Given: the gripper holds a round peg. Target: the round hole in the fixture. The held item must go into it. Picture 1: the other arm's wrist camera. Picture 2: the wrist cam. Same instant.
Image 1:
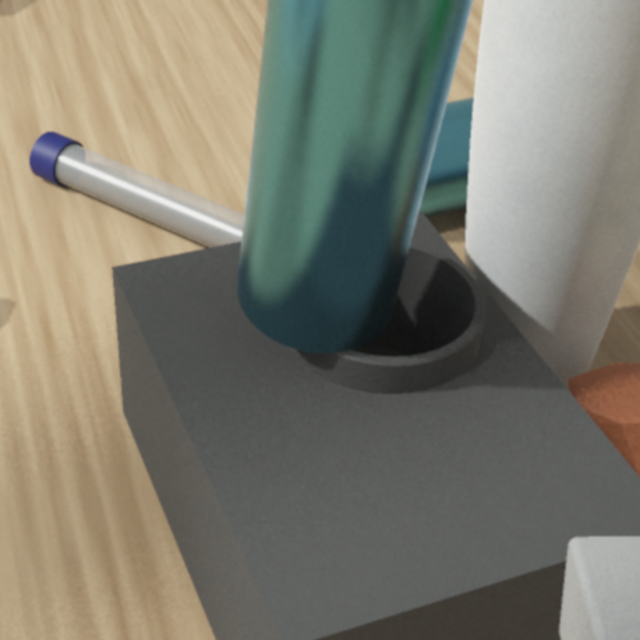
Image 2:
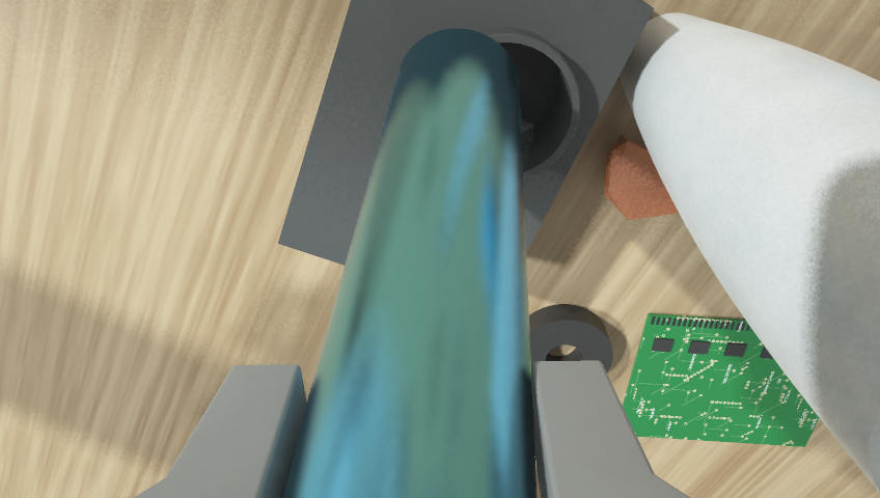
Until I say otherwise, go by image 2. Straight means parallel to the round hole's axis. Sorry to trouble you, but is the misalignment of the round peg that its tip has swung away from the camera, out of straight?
No

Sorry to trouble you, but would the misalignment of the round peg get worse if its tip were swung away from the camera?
No

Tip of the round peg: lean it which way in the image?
Left

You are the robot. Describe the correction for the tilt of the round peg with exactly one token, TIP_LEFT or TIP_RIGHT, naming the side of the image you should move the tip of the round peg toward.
TIP_LEFT

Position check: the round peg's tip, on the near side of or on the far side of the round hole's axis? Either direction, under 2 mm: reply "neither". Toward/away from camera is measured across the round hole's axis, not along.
Near side

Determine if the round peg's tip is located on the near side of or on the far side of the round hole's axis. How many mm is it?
8.4 mm to the near side

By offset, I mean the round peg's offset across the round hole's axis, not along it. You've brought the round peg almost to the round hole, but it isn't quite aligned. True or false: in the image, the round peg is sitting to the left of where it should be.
True

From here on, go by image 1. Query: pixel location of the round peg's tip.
[316, 291]

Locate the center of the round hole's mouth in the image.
[384, 296]

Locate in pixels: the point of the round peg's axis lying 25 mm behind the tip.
[334, 190]

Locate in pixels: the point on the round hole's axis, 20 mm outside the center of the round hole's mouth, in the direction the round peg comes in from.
[394, 206]

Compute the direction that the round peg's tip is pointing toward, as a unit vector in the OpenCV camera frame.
[-0.11, 0.65, 0.76]

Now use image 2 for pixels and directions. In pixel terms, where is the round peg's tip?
[457, 88]

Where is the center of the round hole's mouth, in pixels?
[503, 112]

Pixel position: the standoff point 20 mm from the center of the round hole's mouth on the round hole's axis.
[509, 142]

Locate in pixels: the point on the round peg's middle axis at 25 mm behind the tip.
[451, 142]

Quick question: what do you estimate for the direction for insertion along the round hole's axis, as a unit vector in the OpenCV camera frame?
[0.02, -0.50, 0.86]

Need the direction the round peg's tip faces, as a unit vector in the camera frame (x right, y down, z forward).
[0.07, -0.64, 0.77]

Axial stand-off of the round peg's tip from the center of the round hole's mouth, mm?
2.7 mm

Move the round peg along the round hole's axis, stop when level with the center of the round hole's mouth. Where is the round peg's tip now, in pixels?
[457, 84]

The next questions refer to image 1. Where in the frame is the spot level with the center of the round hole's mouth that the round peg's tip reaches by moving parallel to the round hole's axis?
[315, 303]
